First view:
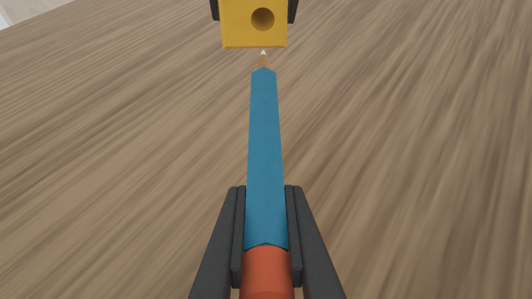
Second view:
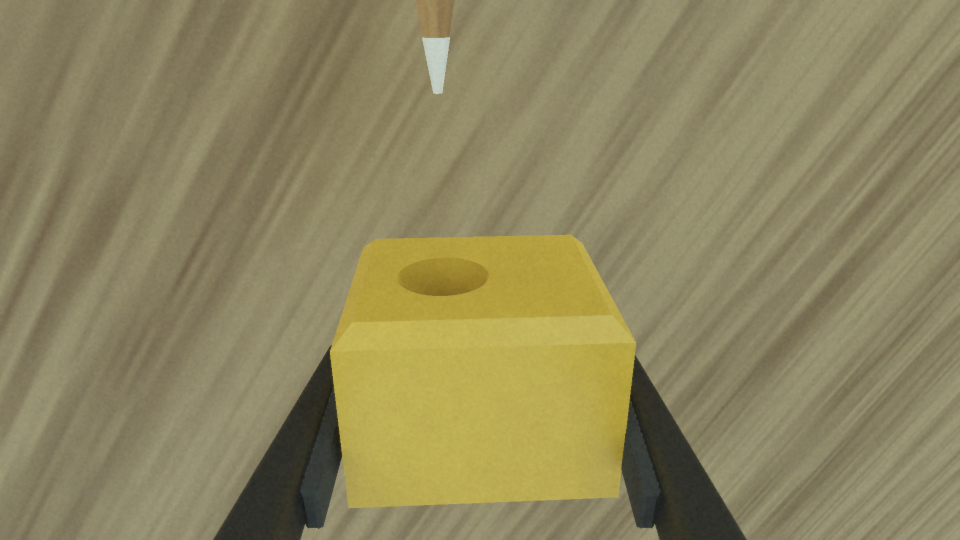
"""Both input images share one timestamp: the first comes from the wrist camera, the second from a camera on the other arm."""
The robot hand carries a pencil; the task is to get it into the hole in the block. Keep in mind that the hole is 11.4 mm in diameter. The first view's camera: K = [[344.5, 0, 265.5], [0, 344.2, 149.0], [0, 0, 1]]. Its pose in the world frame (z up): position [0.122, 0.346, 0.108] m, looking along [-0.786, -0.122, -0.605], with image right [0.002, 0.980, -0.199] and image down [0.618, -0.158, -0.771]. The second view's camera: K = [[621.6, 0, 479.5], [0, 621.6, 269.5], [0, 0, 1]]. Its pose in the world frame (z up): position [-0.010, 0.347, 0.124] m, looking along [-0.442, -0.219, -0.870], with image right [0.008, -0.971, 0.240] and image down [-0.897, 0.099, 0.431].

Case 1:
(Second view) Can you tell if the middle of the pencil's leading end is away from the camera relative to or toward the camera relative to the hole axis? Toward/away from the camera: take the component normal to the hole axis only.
away
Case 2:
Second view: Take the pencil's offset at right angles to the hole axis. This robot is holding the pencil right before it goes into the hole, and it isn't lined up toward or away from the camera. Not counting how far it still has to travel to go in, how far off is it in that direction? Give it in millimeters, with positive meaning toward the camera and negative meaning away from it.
-6.4 mm
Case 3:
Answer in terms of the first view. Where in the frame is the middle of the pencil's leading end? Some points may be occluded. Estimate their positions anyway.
(263, 51)
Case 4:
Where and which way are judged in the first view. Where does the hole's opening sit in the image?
(262, 19)
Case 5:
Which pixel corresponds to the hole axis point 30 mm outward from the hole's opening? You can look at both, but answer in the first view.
(263, 45)
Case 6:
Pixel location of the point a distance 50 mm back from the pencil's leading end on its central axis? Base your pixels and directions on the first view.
(264, 115)
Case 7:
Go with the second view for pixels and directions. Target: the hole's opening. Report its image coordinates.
(443, 275)
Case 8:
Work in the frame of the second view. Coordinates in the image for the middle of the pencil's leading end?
(437, 93)
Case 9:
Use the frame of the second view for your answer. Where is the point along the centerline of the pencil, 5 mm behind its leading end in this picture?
(436, 48)
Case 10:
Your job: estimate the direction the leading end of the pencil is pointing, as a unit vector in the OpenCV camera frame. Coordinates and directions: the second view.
[0.00, 0.91, 0.41]
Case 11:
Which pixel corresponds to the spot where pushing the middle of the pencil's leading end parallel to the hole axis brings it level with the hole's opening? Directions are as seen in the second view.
(442, 255)
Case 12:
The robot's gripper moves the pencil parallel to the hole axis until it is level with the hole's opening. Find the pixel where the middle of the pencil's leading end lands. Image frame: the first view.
(263, 32)
